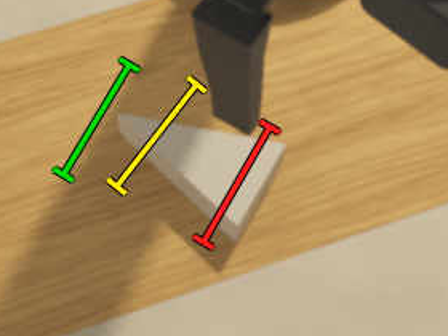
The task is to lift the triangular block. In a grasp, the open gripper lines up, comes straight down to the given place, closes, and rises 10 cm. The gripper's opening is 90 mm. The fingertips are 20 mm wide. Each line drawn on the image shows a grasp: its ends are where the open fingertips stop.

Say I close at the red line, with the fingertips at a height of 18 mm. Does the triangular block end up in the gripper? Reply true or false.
true
